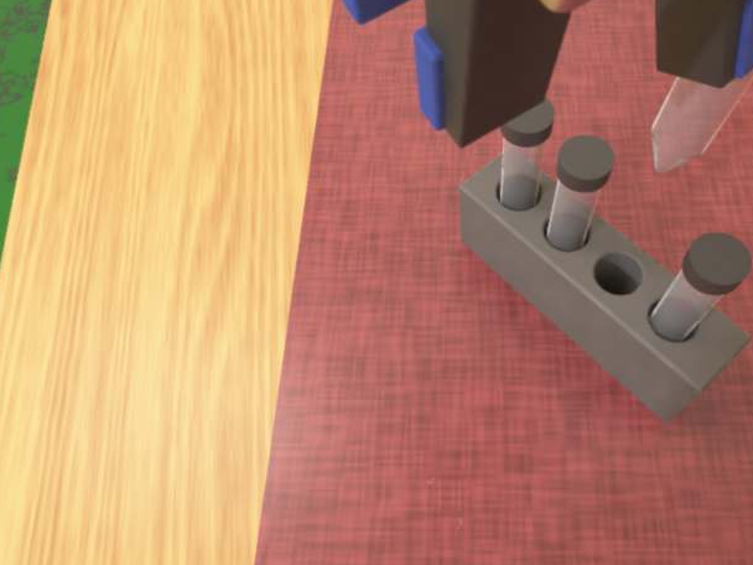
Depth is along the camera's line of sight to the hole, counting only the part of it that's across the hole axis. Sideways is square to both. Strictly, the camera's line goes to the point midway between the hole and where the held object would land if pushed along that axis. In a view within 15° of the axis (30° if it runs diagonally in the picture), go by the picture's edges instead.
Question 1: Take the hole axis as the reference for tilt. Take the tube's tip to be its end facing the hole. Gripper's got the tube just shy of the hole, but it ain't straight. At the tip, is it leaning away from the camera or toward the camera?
Away
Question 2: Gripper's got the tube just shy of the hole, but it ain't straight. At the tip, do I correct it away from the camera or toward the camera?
Toward
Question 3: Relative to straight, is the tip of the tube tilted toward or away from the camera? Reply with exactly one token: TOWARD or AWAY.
AWAY
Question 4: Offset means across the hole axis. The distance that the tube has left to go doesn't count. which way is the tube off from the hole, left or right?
left
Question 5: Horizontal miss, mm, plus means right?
-1.7 mm
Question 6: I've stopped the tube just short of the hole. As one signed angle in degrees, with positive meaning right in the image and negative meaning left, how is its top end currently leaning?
4°
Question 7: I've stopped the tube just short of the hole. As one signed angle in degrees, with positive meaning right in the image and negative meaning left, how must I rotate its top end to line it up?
-4°
